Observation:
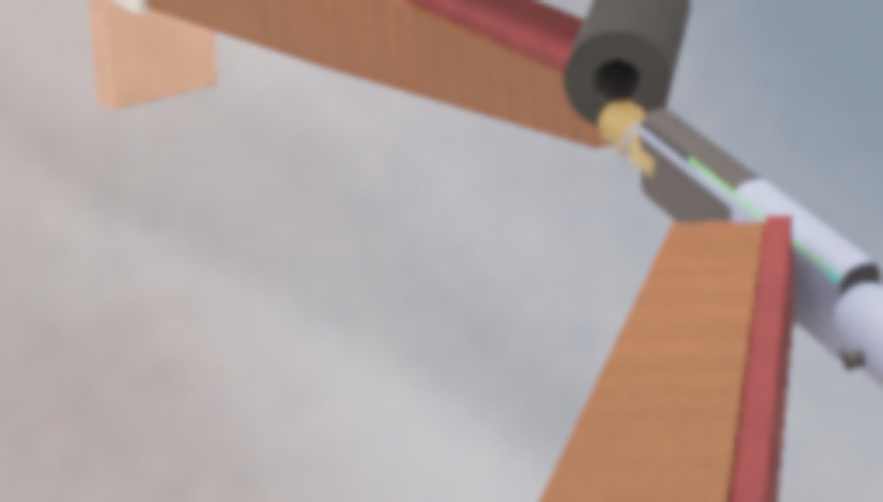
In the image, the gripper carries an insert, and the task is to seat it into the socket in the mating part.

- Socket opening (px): (617, 81)
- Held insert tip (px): (614, 118)
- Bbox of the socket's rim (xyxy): [593, 59, 641, 103]
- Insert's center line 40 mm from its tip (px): (821, 283)
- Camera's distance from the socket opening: 18.8 cm
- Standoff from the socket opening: 0.58 cm
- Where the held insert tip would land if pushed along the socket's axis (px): (621, 96)
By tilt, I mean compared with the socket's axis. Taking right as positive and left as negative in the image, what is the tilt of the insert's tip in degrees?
-30.5°
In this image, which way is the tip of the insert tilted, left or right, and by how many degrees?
Left, 30.5 degrees
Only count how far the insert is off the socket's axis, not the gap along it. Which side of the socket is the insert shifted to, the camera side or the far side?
The far side, 1.5 mm.
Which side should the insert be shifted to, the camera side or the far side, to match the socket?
The camera side, 1.5 mm.
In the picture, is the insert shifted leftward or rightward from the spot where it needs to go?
It's shifted rightward.
